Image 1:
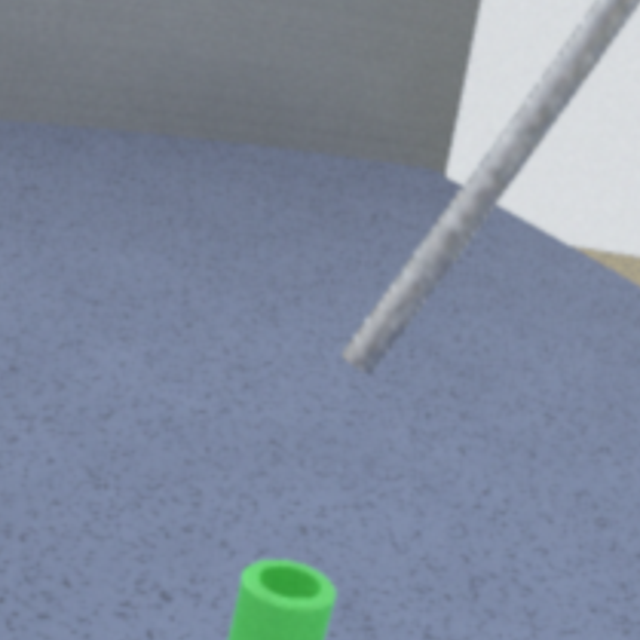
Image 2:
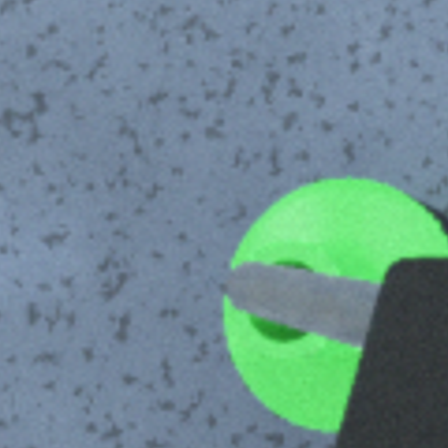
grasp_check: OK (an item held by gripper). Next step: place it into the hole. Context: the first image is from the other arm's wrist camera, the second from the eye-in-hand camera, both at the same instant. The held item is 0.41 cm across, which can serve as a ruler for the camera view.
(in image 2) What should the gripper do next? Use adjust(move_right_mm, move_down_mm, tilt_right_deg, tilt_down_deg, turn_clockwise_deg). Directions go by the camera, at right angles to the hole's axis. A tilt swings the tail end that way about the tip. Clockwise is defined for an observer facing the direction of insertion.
adjust(-2.3, 1.0, -23, -3, 0)
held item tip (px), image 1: [356, 363]
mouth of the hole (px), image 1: [289, 582]
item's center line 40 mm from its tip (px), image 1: [567, 73]
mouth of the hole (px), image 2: [285, 300]
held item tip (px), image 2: [249, 286]
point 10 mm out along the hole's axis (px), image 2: [265, 300]
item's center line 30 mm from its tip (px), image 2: [333, 306]
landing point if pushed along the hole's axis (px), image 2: [308, 289]
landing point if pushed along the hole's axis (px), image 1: [306, 579]
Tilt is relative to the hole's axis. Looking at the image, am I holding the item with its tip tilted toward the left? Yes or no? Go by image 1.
Yes
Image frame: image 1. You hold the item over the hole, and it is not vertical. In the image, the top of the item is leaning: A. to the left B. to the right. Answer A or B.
B
